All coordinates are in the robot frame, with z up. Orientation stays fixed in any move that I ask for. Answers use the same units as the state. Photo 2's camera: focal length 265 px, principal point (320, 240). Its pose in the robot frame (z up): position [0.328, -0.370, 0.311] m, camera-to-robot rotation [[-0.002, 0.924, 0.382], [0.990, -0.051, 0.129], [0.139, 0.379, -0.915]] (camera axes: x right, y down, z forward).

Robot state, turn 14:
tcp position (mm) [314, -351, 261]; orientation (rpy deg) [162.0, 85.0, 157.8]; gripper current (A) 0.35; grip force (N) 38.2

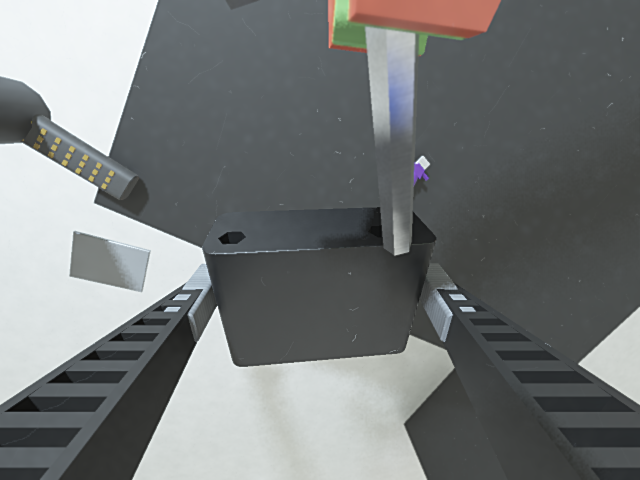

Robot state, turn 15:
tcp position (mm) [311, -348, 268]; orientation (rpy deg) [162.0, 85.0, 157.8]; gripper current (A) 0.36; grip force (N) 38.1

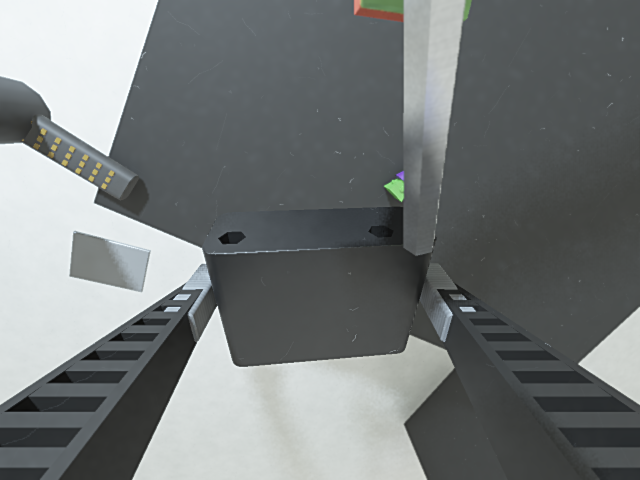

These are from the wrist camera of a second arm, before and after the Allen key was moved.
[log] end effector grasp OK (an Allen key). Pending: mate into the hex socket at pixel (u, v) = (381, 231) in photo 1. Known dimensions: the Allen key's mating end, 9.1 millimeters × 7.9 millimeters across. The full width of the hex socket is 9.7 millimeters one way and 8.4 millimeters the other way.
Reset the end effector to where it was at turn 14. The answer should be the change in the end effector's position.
[3, -3, -7]
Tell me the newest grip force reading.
38.1 N
